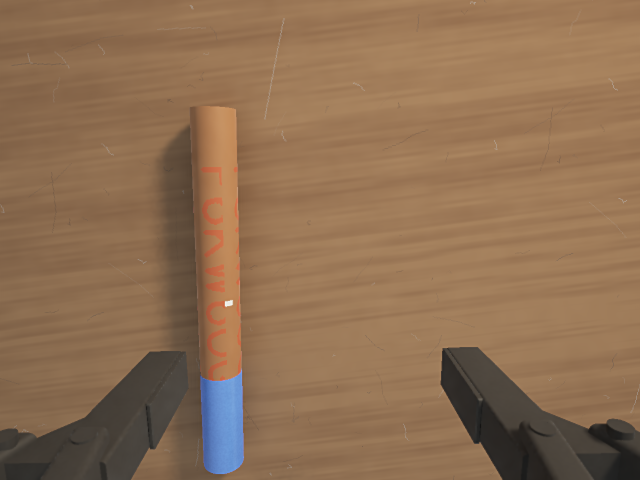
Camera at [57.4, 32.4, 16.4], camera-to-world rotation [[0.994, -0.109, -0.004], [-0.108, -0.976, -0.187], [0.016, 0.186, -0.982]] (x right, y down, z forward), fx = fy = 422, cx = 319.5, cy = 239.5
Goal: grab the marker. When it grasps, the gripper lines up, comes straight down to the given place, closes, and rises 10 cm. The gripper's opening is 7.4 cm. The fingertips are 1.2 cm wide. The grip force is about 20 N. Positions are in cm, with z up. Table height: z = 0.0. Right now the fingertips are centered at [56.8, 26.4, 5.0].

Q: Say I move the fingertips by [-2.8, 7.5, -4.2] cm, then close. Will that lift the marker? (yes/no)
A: yes

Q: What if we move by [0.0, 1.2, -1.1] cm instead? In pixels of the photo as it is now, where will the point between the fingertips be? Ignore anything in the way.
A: [310, 315]

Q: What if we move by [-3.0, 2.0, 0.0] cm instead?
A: [202, 313]

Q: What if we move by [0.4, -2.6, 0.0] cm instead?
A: [338, 443]

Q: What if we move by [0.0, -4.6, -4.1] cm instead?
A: [326, 422]

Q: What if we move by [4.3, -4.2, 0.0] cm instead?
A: [467, 478]

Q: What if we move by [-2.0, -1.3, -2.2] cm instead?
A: [261, 377]
